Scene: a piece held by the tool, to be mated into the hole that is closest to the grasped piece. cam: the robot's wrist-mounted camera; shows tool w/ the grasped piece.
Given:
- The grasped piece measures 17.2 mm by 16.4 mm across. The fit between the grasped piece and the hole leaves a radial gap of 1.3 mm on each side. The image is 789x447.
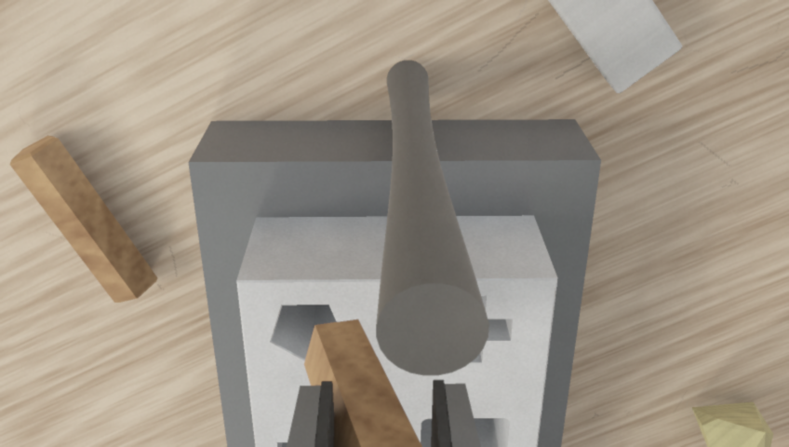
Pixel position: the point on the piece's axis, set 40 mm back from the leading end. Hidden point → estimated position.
(377, 442)
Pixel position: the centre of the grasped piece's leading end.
(337, 346)
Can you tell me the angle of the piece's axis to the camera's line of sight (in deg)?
31 deg
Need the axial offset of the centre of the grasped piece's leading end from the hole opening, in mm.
18.9 mm
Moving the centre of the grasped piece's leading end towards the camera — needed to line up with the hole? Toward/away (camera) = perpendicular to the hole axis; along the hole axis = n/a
no
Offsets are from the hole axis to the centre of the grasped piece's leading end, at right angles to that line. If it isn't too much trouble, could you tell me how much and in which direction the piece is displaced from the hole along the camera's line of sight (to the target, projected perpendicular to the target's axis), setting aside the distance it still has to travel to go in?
10.4 mm toward the camera
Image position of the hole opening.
(307, 331)
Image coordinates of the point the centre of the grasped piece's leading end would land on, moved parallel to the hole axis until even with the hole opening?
(340, 303)
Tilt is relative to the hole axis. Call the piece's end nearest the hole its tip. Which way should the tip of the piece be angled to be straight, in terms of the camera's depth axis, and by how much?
Toward the camera, 10°
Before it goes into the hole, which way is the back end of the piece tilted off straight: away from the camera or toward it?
The back end is tilted 10° toward the camera.
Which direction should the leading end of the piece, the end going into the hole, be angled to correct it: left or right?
right
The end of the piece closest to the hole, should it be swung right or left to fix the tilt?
It should be swung right.
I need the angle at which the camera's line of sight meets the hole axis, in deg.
37 deg
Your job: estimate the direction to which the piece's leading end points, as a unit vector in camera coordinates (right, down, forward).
[-0.26, -0.33, 0.91]
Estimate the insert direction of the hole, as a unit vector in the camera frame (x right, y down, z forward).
[-0.02, -0.47, 0.88]
